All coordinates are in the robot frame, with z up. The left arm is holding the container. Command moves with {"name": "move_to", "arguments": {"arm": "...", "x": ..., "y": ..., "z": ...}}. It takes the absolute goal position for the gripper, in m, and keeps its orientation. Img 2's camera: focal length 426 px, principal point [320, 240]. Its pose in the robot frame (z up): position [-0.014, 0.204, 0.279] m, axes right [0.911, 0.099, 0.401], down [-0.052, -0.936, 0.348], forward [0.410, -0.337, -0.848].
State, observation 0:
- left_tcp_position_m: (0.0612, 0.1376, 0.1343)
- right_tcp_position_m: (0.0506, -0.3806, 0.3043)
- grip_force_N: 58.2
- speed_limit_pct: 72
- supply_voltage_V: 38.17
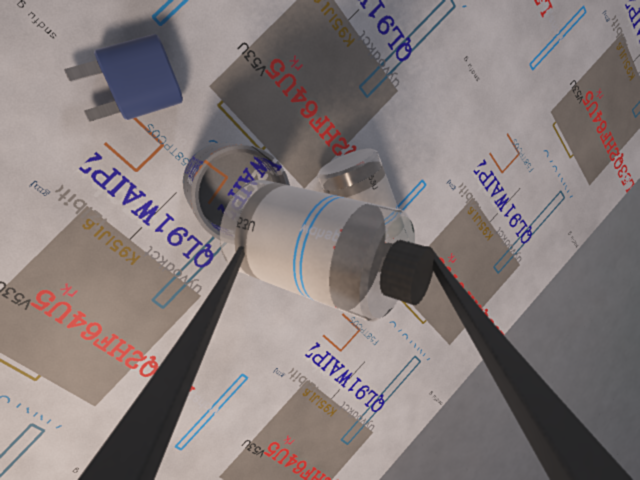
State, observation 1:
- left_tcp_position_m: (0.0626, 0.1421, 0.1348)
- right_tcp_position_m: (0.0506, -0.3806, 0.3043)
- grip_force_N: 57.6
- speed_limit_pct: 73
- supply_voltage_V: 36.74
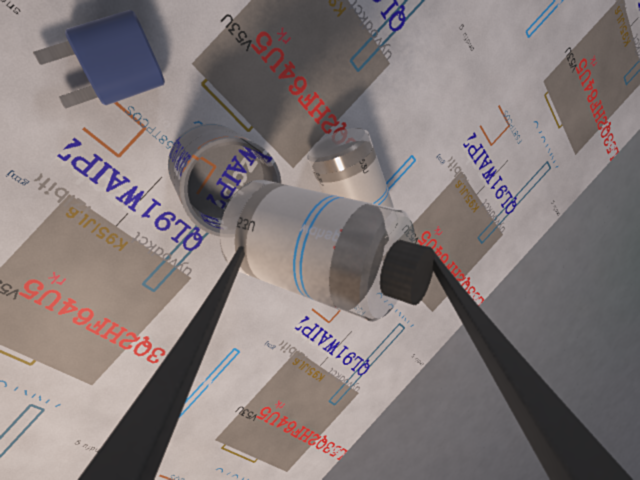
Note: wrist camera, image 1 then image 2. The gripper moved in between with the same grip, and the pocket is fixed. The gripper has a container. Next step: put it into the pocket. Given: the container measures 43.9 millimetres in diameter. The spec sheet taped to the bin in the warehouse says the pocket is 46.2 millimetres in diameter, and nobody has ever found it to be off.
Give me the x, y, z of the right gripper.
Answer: (0.0506, -0.3806, 0.3043)
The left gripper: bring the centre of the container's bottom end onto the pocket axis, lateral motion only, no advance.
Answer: {"name": "move_to", "arguments": {"arm": "left", "x": 0.0615, "y": 0.1506, "z": 0.1348}}
